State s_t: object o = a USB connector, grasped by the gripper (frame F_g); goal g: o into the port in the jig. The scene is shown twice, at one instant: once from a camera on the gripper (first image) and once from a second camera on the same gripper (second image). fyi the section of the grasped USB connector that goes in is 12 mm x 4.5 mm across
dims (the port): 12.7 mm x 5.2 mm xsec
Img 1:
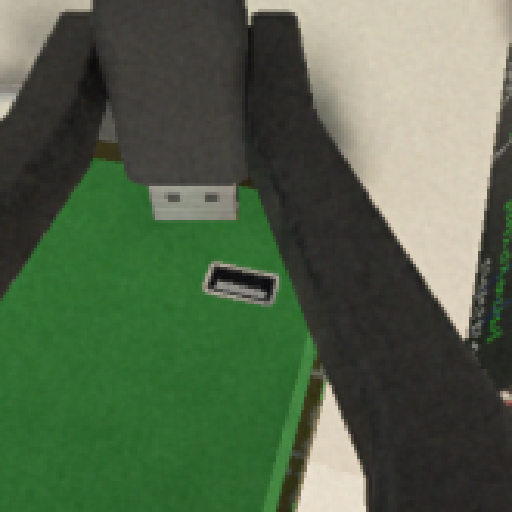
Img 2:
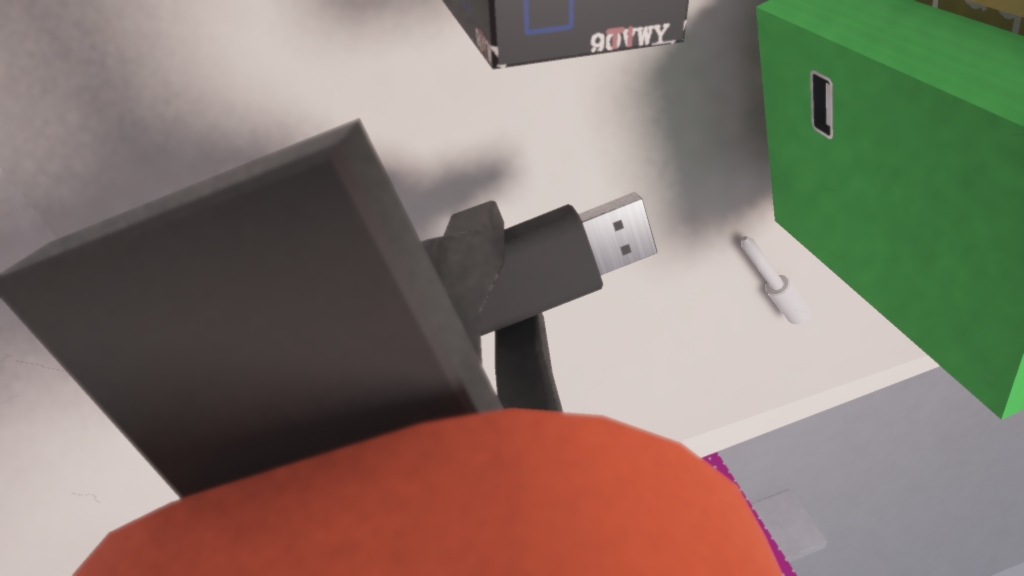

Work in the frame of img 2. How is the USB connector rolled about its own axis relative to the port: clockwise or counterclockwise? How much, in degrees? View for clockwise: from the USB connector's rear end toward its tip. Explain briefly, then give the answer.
Across its tip, its midline runs from (638, 194) to (654, 249)
Matched to the port, that would run from (641, 197) to (651, 245)
So it's rolled about 15° counterclockwise
Answer: counterclockwise, 15 degrees
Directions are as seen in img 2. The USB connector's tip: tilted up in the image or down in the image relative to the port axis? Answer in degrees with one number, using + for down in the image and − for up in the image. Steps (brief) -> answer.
Tip at (646, 222)
30 mm back along its center line: (500, 280)
If it were straight, that would be at (504, 291)
The difference has a component of 11.9 px up in the image
At about 5.23 px/mm, that's 11.9 / 5.23 = 2.3 mm
Its rear end leans asin(2.3 / 30) = 4° that way, so its tip points down in the image
Answer: 4
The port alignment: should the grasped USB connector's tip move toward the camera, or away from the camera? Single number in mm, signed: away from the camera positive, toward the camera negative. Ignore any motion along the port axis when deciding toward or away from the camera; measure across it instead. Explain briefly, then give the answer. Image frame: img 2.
Img 2: tip at (646, 222), port at (821, 105)
Img 1: tip at (197, 207), port at (241, 283)
Let g be the gap along the axis, d the offset away from img 2's camera, and s the offset downward in img 2
s ≈ 5.7 mm
In img 2 it looks 34.2 mm out along the axis: 0.88 g + 0.48 d - 0.01 s = 34.2
In img 1 it looks 12.0 mm out along the axis: 0.46 g + 0.87 d - 0.19 s = 12.0
Solving: g = 43.2 mm, d = -7.8 mm
Answer: 7.8
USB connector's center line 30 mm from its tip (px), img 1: (177, 65)
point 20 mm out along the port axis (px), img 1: (229, 231)
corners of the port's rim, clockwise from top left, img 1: (214, 264), (277, 278), (269, 303), (205, 289)
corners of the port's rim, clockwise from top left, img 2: (812, 72), (830, 81), (830, 136), (814, 126)
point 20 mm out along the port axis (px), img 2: (731, 149)
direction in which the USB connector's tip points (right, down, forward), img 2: [0.93, -0.37, -0.04]
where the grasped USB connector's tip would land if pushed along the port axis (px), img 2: (855, 121)
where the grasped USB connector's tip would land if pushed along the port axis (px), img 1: (230, 331)
